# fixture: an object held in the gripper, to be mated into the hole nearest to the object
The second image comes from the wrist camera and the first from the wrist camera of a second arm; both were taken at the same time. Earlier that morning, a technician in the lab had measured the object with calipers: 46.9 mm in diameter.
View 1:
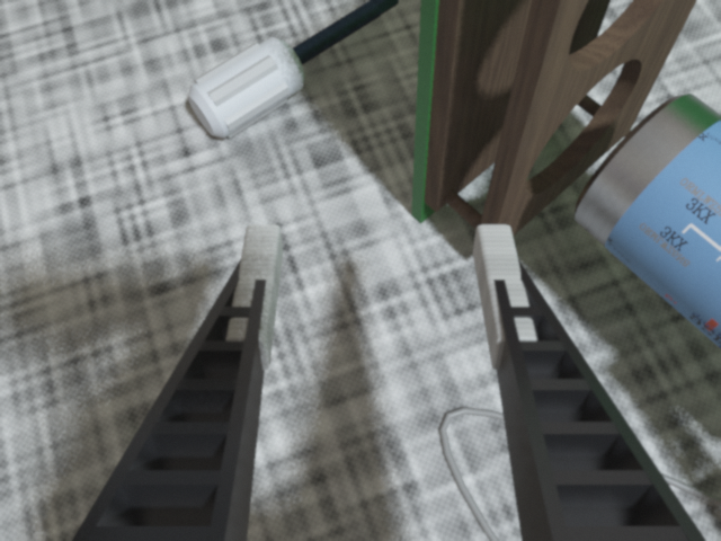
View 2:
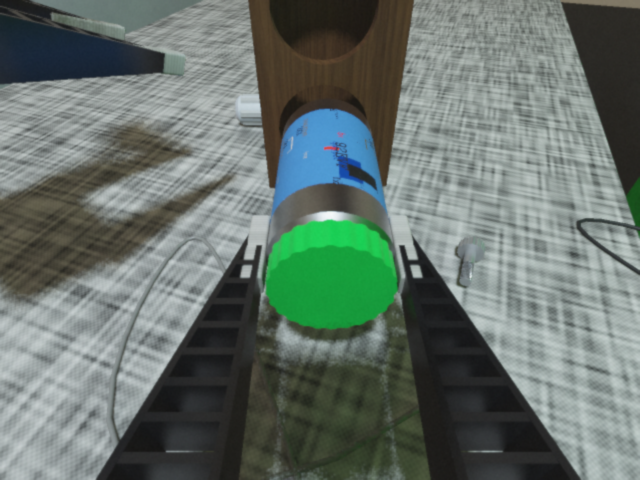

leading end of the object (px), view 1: (628, 156)
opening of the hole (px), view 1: (582, 131)
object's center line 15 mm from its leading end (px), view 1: (669, 189)
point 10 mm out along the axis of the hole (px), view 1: (608, 151)
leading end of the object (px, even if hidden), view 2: (327, 140)
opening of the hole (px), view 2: (323, 128)
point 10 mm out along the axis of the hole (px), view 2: (324, 137)
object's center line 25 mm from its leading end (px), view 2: (327, 166)
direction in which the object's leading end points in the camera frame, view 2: [0.00, -0.69, 0.72]
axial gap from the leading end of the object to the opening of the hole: 15 mm
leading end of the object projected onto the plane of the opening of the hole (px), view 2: (325, 125)
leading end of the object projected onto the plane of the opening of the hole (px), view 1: (587, 125)
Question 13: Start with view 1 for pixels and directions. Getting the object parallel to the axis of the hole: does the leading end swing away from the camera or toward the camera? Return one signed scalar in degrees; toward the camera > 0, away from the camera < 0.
+1.7
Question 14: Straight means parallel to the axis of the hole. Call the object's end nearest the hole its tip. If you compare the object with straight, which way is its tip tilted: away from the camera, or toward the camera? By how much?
Away from the camera, 1.7 degrees
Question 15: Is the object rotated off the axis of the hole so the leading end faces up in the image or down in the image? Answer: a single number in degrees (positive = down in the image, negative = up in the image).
-1.3
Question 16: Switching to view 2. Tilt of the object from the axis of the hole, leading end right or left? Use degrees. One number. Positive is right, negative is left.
+2.0
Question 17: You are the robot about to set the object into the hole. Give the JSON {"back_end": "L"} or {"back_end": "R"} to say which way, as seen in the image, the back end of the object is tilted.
{"back_end": "L"}
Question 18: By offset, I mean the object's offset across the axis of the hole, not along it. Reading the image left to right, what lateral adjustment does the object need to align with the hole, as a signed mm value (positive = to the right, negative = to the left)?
-1 mm
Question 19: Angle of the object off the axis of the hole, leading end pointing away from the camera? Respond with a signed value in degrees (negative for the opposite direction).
+0.9
